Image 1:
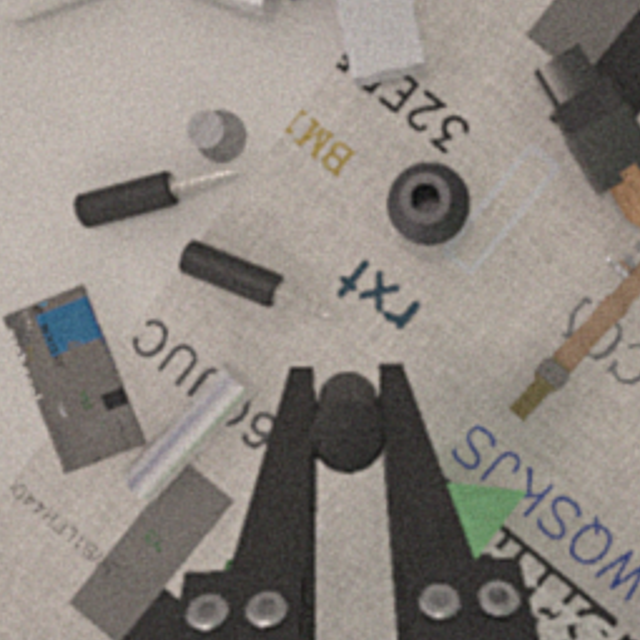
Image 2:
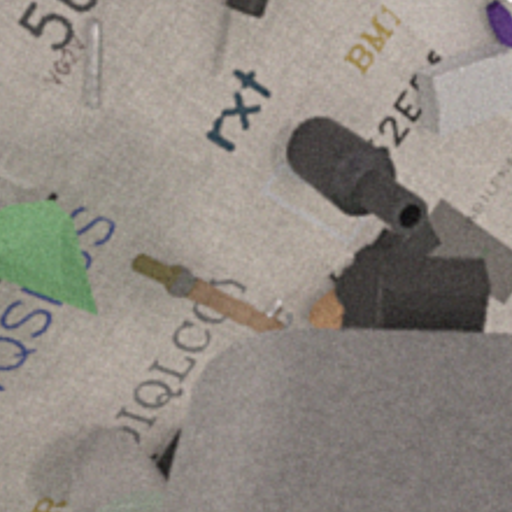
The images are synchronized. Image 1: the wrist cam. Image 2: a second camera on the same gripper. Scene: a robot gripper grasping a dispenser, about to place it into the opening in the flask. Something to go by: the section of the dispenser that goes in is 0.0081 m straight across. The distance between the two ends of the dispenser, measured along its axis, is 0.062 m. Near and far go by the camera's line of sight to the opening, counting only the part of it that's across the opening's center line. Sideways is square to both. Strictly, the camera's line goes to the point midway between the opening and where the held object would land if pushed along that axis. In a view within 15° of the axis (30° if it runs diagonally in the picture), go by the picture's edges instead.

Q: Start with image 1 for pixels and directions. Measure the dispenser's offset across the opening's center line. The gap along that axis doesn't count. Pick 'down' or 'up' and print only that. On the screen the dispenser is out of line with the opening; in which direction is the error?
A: down
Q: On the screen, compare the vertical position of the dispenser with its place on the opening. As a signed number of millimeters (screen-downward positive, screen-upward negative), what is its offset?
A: +47.7 mm
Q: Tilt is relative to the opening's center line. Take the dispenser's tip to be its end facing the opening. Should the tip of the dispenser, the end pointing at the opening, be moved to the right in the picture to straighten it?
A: Yes
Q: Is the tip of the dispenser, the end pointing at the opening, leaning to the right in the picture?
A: No
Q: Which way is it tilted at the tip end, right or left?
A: left
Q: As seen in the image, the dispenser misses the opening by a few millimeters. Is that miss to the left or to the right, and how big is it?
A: To the left, 18.2 mm
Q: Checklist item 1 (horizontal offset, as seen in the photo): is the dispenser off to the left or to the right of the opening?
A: Left
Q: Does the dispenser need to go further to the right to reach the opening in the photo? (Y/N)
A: Y
